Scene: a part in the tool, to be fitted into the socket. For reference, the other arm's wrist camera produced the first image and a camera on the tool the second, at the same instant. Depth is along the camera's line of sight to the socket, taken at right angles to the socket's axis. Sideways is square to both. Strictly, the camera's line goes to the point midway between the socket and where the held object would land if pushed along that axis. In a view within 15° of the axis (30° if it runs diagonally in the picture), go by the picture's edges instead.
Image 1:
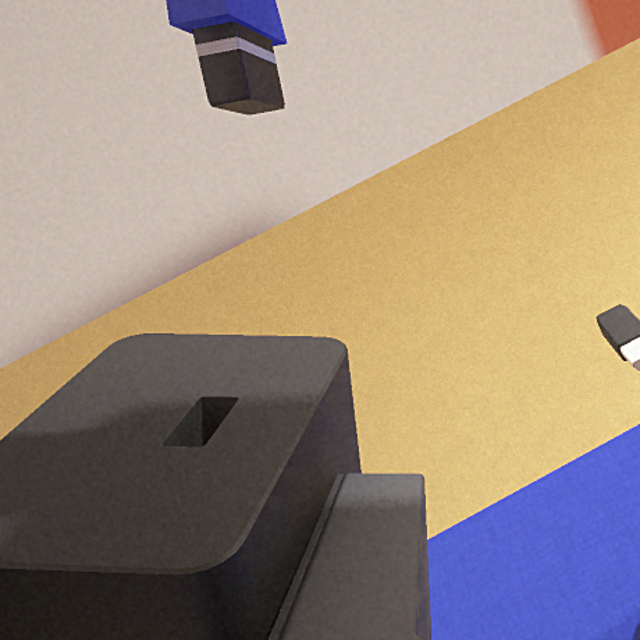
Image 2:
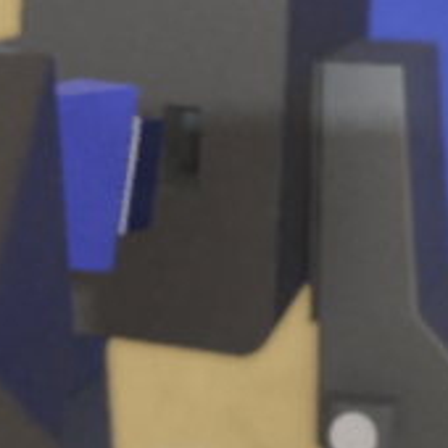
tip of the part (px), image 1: (249, 107)
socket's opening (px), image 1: (202, 420)
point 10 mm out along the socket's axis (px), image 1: (181, 322)
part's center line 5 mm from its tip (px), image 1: (236, 46)
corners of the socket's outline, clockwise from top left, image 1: (201, 396), (240, 397), (204, 447), (160, 445)
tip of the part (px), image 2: (138, 171)
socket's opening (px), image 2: (180, 150)
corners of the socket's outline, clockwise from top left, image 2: (163, 103), (202, 108), (198, 197), (159, 192)
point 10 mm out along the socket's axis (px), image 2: (141, 184)
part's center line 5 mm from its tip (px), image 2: (103, 173)
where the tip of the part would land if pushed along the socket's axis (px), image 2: (246, 80)
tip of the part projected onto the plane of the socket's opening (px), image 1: (291, 382)
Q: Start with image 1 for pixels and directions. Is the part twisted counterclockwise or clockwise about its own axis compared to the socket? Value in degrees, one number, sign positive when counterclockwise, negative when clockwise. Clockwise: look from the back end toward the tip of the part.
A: 0.9
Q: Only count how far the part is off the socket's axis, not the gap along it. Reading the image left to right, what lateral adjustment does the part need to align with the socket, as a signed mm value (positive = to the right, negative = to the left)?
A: -9 mm
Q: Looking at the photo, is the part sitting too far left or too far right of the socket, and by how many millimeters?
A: Too far right, 9 mm
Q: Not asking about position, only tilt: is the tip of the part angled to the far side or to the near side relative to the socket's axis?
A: near side
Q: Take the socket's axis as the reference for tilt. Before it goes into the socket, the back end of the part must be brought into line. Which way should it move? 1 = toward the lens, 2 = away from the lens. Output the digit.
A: 1
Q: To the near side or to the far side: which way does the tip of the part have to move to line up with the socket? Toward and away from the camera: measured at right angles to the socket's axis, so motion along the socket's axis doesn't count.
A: near side
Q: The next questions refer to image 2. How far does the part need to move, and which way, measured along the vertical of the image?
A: 7 mm toward the bottom
